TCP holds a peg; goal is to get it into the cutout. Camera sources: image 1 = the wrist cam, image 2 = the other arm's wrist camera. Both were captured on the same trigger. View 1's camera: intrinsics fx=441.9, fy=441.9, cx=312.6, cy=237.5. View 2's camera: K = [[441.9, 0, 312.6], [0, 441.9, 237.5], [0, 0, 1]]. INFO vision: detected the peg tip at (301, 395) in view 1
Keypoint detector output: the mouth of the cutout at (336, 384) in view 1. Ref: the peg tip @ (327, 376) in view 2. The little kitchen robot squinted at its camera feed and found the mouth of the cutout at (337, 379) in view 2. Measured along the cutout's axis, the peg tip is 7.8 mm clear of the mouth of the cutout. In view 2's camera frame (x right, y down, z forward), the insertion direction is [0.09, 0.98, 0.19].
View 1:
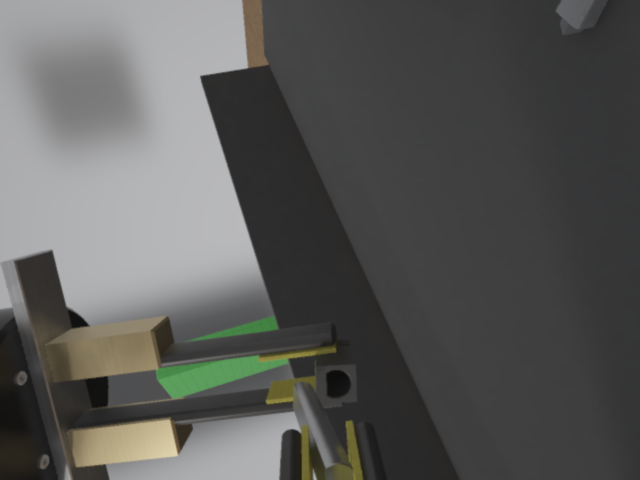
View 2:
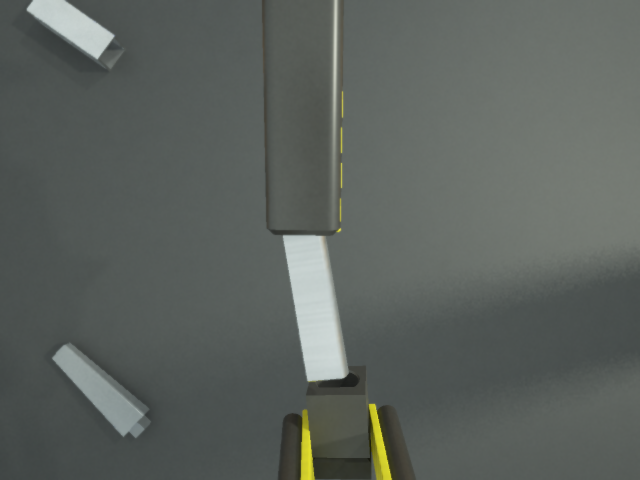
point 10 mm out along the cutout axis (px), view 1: (338, 398)
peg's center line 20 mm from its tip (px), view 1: (311, 422)
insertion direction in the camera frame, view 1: [-0.03, -0.15, 0.99]
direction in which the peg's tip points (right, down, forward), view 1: [-0.18, -0.04, 0.98]
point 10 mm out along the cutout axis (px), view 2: (334, 342)
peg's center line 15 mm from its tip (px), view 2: (316, 309)
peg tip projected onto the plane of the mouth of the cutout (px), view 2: (330, 408)
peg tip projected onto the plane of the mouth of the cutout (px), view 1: (301, 384)
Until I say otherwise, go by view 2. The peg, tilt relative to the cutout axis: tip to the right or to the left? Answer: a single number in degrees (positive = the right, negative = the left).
5
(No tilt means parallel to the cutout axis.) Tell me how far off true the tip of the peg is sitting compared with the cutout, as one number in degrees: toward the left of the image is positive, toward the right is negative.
-5°
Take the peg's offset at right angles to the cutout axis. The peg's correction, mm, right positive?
2 mm
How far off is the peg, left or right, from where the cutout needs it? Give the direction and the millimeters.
2 mm left
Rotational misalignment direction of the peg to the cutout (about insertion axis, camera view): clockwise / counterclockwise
clockwise
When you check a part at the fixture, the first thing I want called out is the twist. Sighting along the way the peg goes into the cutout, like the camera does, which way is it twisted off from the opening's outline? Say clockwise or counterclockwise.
clockwise
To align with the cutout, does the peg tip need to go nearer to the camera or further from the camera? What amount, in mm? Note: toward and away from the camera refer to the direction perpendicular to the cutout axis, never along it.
12 mm further
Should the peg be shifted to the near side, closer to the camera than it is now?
No
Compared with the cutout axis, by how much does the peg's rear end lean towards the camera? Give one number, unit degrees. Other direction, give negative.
-10
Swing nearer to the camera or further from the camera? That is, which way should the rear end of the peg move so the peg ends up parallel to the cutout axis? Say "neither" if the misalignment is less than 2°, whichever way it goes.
nearer
